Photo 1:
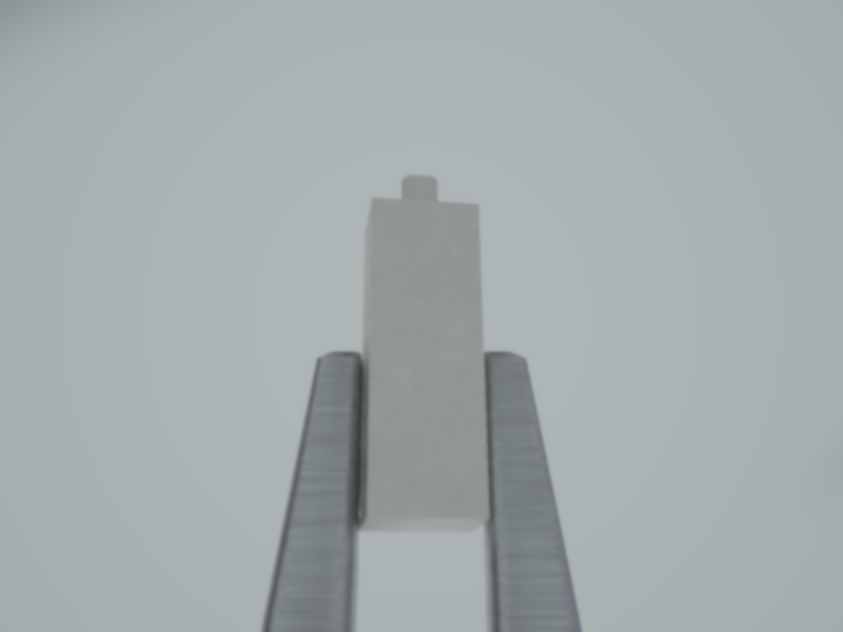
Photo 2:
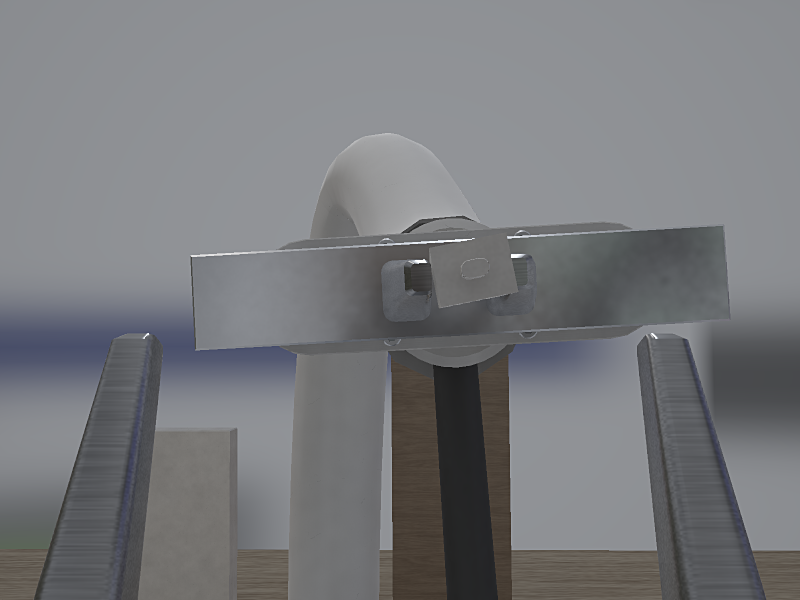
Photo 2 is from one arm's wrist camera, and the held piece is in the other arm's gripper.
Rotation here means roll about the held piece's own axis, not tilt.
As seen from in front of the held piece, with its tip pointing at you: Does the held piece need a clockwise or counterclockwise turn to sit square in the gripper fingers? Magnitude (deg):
clockwise, 8°
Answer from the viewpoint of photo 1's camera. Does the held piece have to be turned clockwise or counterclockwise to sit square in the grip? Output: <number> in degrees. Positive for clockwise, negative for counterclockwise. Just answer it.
-8
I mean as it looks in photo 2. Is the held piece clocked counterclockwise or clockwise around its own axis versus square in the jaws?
counterclockwise
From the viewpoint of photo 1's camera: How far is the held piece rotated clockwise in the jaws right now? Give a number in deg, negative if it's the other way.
8
